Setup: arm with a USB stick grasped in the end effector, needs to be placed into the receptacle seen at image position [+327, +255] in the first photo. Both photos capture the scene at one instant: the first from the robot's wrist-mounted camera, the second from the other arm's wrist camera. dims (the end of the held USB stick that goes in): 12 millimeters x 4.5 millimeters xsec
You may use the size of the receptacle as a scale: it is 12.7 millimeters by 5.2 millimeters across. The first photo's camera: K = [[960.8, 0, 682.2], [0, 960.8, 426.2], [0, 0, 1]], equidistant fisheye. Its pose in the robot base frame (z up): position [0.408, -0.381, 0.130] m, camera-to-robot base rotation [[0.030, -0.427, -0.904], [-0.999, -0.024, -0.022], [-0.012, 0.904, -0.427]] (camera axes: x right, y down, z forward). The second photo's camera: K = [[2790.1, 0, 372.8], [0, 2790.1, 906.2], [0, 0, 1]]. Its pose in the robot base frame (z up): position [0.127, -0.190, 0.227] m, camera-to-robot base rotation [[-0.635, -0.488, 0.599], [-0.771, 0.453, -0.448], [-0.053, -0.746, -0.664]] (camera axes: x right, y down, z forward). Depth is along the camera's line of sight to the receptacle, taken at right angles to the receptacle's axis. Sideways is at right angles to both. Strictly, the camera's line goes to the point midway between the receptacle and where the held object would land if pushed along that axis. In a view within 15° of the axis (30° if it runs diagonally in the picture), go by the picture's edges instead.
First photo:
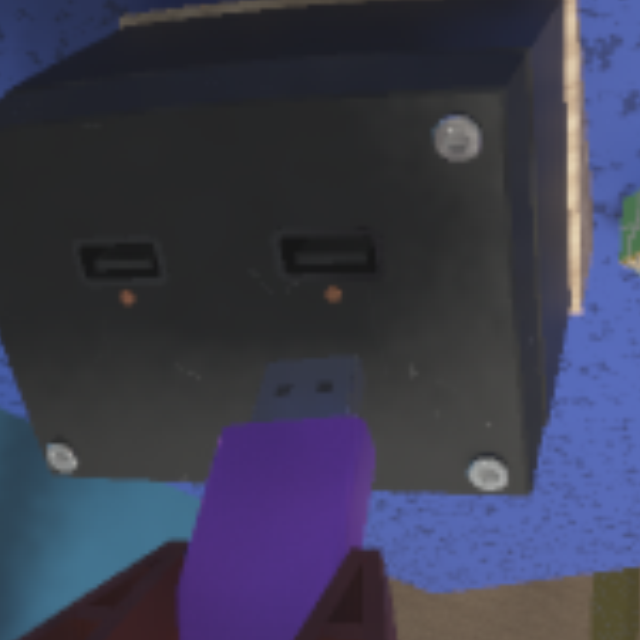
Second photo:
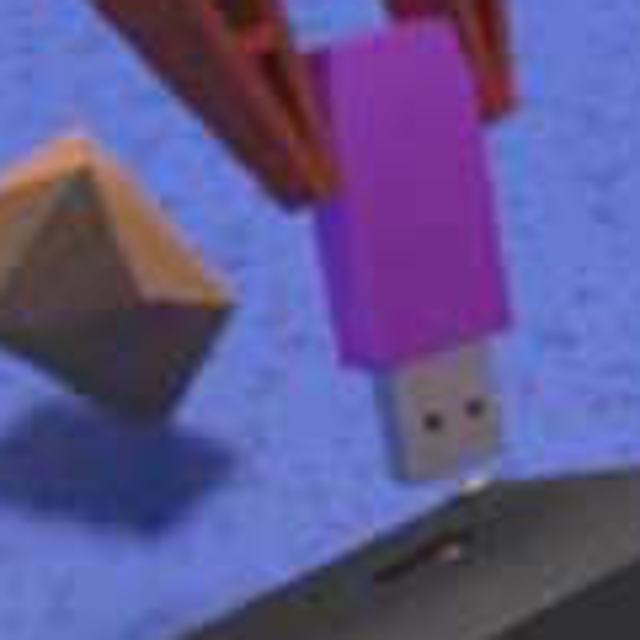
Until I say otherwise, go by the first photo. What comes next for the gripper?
Swing the USB stick's rear end 10° to the left and 4° toward the viewer, pivoting on its tip. Move the USB stick 6.5 mm to the left and 9.5 mm toward the viewer. Then slide it straight in.

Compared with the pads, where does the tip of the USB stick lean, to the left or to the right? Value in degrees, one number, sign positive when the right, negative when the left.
-6

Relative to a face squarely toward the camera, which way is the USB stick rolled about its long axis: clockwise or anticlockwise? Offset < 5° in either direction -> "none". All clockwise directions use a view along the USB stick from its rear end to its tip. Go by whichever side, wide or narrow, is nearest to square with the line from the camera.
anticlockwise

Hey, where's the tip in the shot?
(316, 370)

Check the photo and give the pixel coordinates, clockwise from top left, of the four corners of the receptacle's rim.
(278, 237), (372, 235), (377, 273), (285, 274)

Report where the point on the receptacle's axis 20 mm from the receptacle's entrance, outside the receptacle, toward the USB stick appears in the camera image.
(272, 336)

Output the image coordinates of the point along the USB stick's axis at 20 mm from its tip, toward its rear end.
(287, 493)

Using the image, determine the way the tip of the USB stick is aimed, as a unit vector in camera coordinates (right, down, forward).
[-0.10, -0.71, 0.70]

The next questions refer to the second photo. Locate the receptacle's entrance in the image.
(421, 556)

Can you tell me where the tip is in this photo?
(450, 469)

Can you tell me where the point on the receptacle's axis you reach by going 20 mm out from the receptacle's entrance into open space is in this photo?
(352, 372)

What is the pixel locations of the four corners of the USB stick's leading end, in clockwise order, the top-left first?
(388, 485), (481, 450), (510, 454), (416, 489)

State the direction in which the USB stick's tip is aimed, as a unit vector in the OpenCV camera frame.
[0.18, 0.91, 0.38]

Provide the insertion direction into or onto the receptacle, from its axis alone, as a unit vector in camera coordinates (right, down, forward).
[0.35, 0.89, 0.29]

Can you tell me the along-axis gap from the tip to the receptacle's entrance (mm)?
9.0

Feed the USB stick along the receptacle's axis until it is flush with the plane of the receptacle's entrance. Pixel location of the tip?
(481, 554)

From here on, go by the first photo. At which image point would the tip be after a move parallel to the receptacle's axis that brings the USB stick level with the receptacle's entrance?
(337, 334)

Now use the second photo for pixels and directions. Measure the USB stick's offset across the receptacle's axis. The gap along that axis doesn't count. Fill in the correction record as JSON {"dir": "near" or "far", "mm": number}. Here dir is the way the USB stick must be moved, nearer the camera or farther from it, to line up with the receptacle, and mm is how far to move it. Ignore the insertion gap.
{"dir": "far", "mm": 10.0}

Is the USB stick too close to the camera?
Yes.
